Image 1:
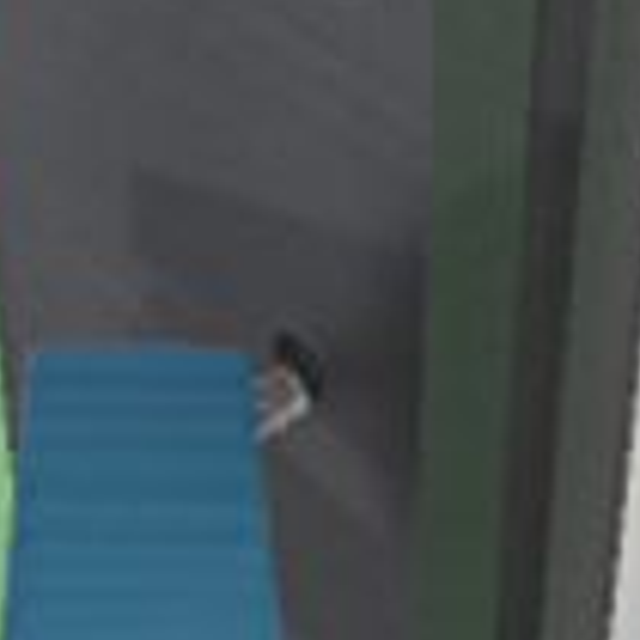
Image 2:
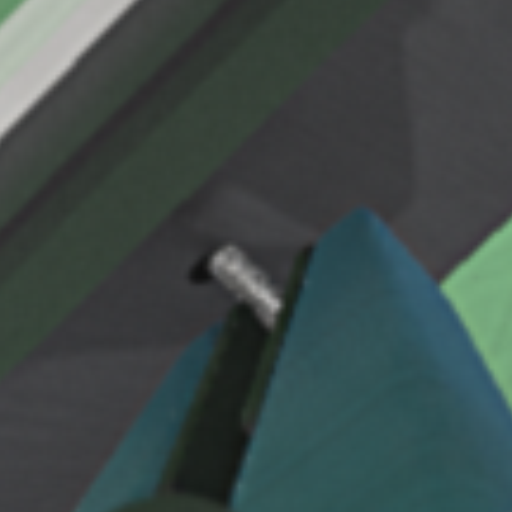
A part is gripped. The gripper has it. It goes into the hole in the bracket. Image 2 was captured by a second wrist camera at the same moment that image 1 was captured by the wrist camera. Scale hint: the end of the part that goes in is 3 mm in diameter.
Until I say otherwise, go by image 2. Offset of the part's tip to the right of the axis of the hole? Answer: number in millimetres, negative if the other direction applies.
1.4
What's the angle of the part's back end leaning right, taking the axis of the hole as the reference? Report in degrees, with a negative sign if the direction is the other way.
9
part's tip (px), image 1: (291, 388)
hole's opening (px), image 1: (297, 367)
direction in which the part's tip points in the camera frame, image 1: [0.80, -0.52, 0.30]
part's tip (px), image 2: (224, 258)
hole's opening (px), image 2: (210, 266)
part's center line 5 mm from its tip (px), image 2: (261, 295)
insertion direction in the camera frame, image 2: [-0.55, -0.73, 0.41]
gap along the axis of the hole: 0.4 mm
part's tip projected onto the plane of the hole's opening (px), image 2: (222, 255)
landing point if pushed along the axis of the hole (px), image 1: (296, 385)
